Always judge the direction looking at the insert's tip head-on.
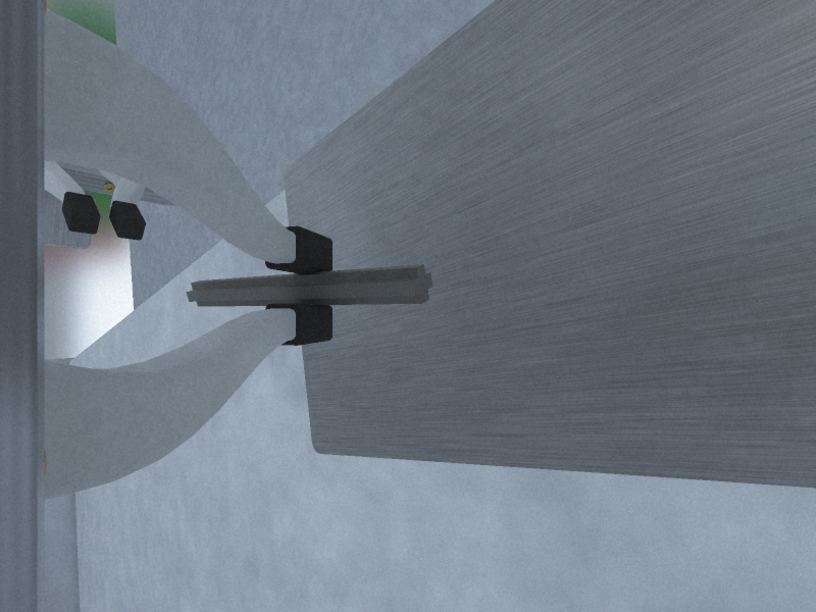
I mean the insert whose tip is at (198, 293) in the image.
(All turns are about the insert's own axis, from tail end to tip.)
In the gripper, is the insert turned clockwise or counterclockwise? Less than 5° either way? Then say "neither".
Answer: clockwise
